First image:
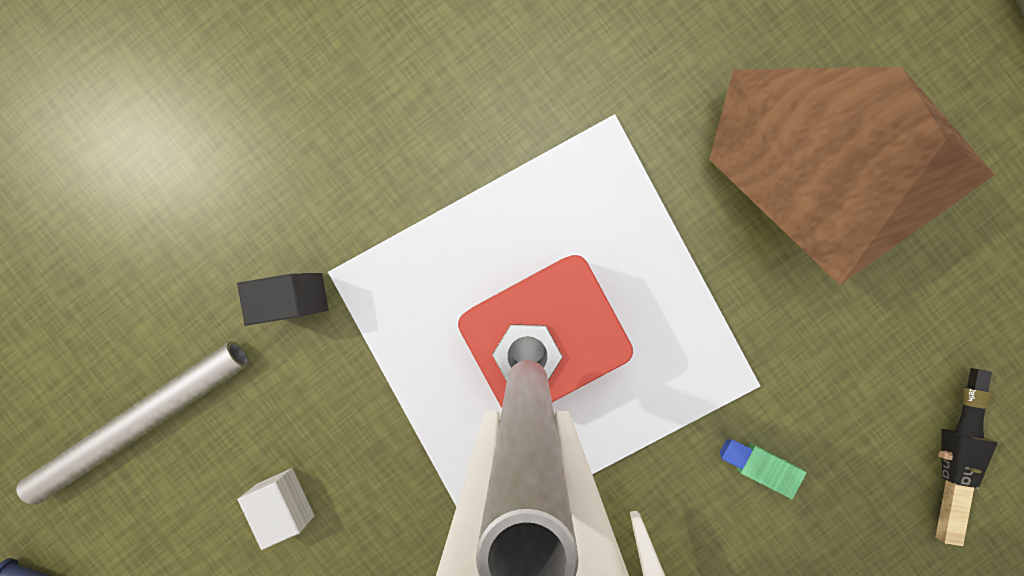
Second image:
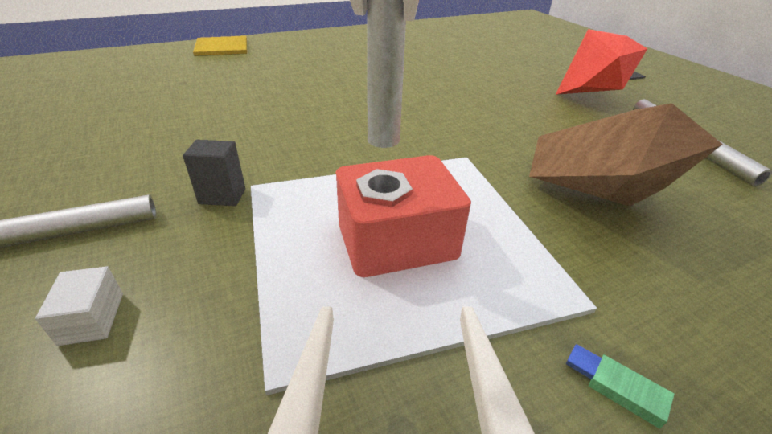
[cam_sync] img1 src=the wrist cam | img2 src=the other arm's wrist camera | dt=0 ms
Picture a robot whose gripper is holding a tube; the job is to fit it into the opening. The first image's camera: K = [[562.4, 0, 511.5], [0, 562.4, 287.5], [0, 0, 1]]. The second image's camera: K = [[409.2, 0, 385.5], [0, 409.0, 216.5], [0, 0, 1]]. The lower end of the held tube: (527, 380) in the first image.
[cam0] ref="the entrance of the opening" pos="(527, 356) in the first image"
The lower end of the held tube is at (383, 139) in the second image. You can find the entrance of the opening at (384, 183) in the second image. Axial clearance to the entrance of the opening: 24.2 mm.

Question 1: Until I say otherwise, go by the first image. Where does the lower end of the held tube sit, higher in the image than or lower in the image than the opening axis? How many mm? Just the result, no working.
4 mm lower

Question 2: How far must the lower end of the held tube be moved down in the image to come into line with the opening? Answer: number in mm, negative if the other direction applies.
-4

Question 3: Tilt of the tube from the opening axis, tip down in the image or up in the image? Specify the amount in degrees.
1° up

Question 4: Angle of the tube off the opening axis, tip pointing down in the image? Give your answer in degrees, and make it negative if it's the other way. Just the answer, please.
-1

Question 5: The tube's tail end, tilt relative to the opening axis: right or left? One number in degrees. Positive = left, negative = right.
0

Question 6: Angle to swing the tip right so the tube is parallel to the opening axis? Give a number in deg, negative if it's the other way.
0
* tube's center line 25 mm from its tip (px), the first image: (527, 398)
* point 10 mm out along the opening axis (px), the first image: (527, 360)
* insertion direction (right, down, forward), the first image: [0.03, -0.03, 1.00]
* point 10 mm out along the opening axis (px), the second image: (384, 164)
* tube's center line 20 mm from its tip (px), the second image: (384, 92)
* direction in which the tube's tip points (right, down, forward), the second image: [-0.03, 0.77, 0.63]
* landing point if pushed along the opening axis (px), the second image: (382, 188)
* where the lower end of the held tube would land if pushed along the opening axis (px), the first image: (527, 367)

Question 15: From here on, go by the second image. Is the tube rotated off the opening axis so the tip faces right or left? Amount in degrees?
0°
